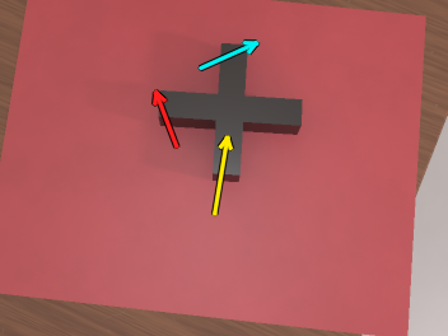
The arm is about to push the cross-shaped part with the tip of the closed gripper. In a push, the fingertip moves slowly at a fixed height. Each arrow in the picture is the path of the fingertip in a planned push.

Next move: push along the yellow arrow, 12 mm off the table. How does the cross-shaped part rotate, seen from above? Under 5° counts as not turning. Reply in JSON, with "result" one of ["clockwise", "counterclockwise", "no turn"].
{"result": "no turn"}
